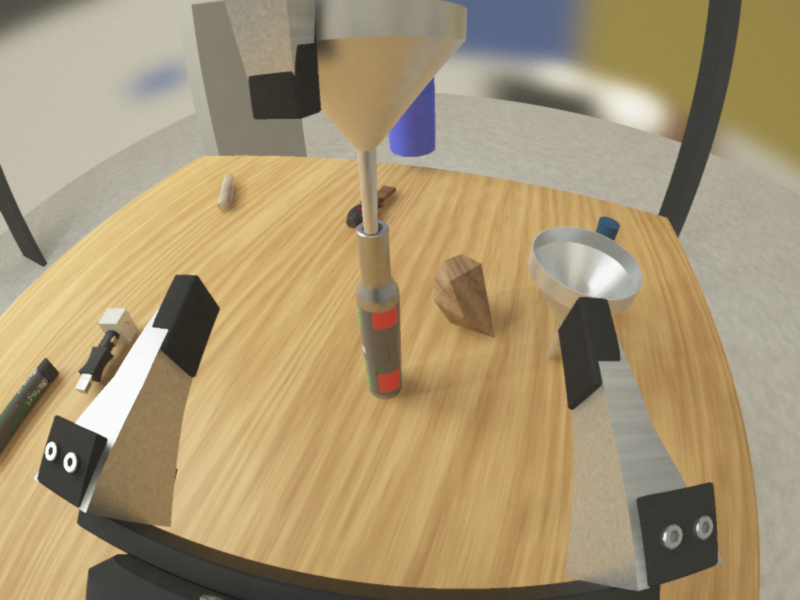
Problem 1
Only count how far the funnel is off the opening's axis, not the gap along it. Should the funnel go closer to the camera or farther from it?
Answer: Farther
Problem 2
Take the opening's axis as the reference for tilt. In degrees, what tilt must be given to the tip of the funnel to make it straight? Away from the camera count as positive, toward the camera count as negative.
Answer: +2°
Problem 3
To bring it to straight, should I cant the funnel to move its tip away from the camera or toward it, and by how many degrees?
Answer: Tip away from the camera, 2°
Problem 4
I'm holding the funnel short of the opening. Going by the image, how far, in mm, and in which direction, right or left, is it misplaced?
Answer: 1 mm, left
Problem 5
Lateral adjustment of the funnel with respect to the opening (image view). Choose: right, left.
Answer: Right
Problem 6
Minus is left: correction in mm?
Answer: 1 mm
